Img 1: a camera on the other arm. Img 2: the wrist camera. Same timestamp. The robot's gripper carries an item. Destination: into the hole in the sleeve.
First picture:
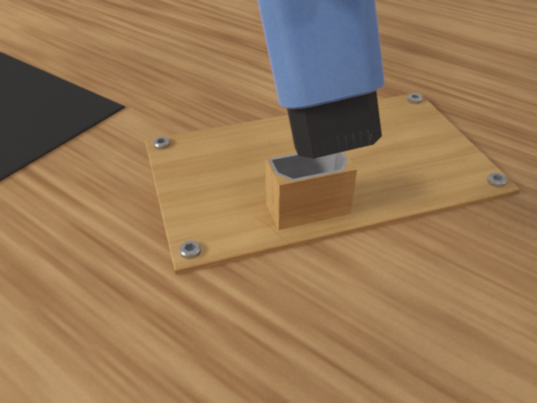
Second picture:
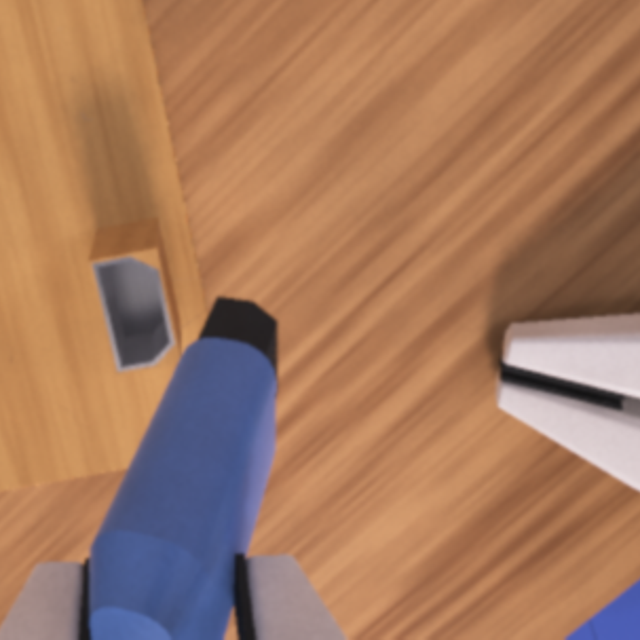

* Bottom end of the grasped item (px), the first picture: [339, 145]
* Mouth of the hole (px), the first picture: [310, 163]
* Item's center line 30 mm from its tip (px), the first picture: [318, 15]
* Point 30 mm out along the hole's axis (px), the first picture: [317, 69]
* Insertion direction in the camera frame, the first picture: [0.00, 0.75, 0.66]
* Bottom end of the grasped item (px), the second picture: [248, 352]
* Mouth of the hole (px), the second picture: [135, 312]
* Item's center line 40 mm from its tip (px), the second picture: [174, 553]
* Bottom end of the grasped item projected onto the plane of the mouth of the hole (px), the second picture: [238, 300]
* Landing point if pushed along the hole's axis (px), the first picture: [332, 207]
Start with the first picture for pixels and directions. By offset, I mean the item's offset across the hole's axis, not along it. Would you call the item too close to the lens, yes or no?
Yes
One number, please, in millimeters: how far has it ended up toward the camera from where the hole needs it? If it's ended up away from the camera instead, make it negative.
+18 mm
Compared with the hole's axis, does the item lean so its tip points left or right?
Right
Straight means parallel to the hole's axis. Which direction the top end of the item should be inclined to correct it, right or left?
It should be inclined to the right.
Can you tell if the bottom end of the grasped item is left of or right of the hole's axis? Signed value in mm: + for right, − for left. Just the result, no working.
+7
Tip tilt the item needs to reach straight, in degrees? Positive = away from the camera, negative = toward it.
+15°
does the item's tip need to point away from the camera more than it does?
yes
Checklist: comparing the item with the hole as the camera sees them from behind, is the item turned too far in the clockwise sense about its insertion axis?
Yes
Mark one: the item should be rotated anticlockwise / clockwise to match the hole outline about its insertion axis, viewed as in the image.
anticlockwise
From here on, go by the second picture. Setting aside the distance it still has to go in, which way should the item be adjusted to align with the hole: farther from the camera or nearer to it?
Farther
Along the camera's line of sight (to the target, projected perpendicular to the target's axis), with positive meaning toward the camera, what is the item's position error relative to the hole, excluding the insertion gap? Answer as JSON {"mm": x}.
{"mm": 2}
